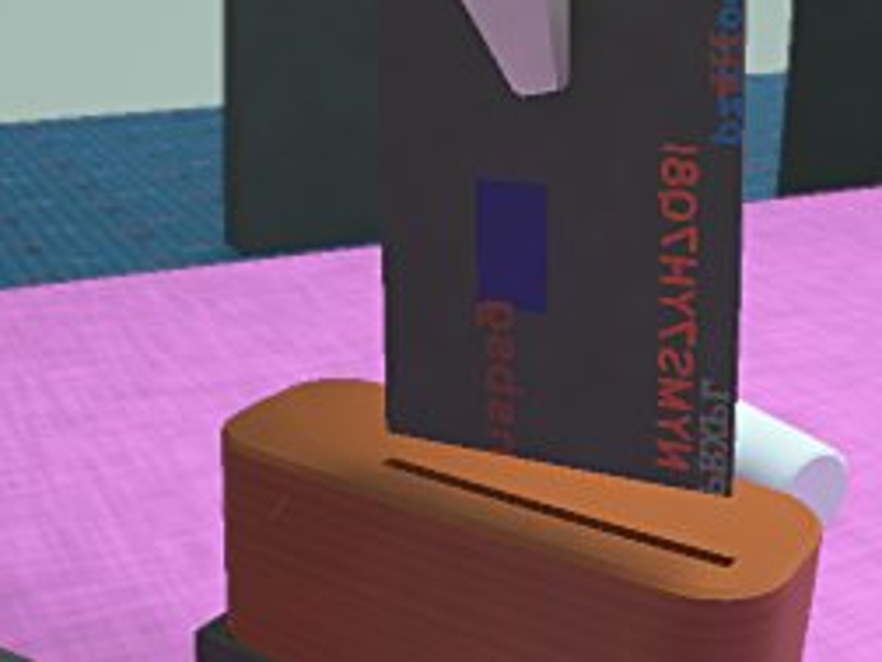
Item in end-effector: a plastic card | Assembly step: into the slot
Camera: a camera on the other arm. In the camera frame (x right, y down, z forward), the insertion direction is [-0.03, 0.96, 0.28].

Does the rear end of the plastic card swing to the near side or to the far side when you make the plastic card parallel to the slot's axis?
near side

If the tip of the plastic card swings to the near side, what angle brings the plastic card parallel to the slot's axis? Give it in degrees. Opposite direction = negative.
-5

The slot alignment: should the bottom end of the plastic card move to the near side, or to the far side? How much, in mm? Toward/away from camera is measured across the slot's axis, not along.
2.0 mm to the far side

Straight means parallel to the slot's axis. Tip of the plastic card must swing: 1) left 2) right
1

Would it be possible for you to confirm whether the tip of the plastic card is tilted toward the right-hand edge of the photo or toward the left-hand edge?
It is tilted toward the right-hand edge.

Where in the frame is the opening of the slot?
[549, 510]

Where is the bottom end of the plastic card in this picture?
[549, 463]

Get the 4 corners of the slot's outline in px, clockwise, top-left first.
[379, 463], [391, 457], [737, 558], [728, 568]

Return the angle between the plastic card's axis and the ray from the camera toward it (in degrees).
70

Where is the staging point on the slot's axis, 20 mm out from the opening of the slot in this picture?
[557, 378]

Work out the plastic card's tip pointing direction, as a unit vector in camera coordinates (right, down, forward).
[0.02, 0.98, 0.19]

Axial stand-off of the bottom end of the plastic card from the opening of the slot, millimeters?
8.2 mm

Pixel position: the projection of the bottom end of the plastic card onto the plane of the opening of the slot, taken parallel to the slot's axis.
[545, 516]
